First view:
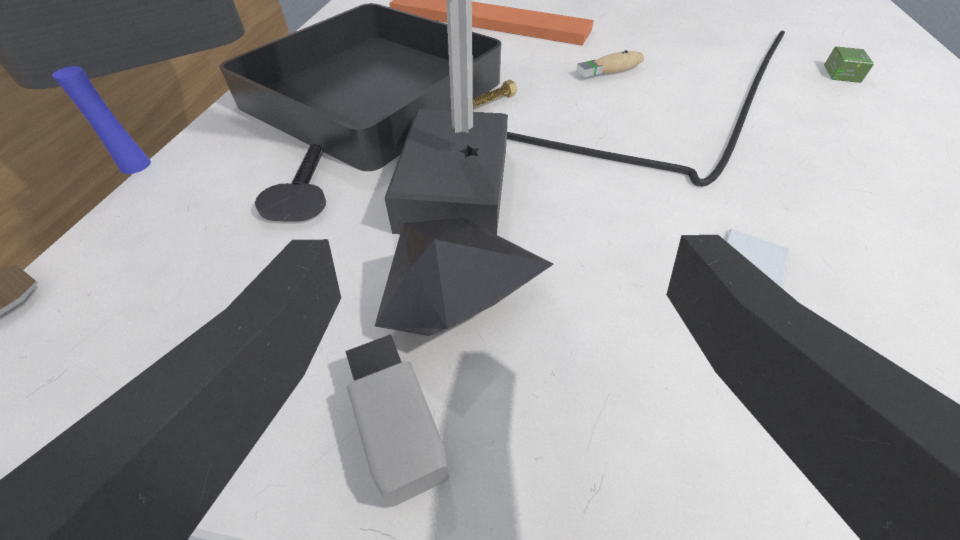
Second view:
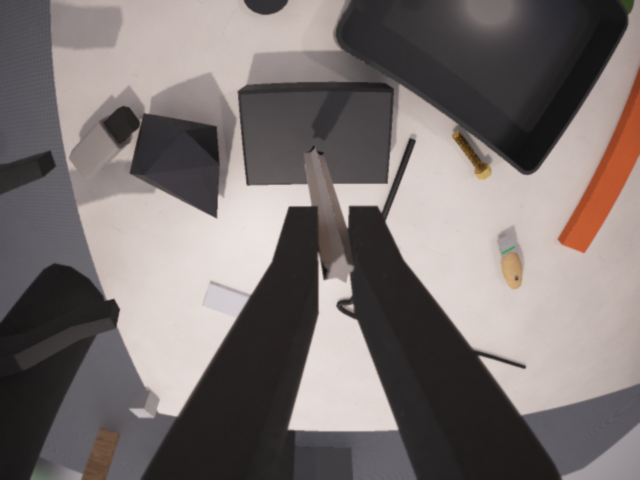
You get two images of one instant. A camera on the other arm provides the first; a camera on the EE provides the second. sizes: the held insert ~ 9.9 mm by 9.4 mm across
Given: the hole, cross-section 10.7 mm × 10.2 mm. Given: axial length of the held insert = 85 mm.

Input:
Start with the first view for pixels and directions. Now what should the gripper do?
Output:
Swing the held insert's back end 5° nearer to the camera, pivoting on its leading end. Twist it 14° anticlockwise, as seen from its back end. Shift the held insert 3.3 mm to the right. Then slide it straight in.
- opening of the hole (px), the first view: (469, 151)
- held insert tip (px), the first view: (462, 129)
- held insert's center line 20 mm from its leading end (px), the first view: (461, 86)
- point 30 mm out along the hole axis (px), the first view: (468, 93)
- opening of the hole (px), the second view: (313, 155)
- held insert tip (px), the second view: (312, 157)
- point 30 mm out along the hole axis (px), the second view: (313, 179)
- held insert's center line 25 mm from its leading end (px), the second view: (317, 177)
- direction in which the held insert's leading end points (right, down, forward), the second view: [-0.08, -0.52, 0.85]
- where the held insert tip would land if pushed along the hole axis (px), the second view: (313, 149)
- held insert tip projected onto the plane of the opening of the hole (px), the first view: (463, 151)
